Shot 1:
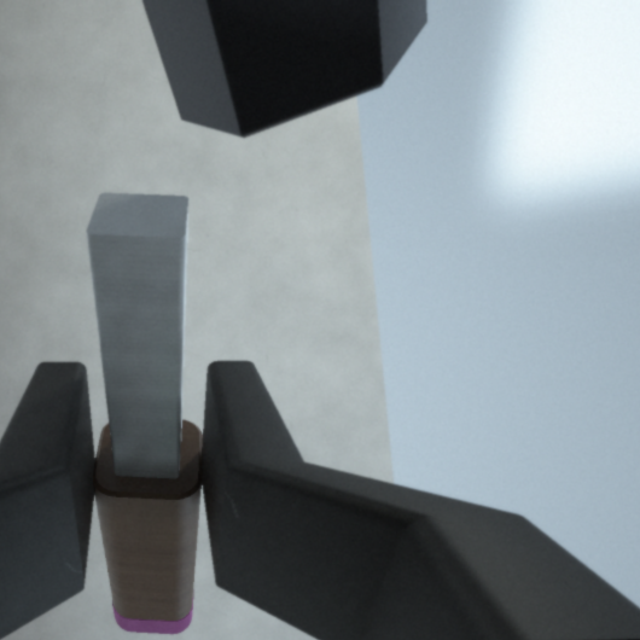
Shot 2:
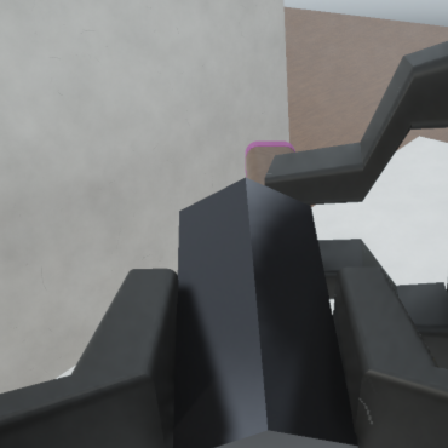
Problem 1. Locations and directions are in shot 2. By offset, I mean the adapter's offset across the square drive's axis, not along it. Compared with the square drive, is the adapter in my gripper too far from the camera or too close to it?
It's too close to the camera.

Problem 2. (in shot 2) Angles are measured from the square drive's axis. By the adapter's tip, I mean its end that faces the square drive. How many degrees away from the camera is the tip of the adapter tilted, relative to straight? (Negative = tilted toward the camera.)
-21°

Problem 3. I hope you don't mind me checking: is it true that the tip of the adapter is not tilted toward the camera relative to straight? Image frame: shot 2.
No

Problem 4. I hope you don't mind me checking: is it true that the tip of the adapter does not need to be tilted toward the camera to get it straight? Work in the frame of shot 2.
Yes

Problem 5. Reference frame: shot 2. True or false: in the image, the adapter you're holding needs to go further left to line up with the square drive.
False
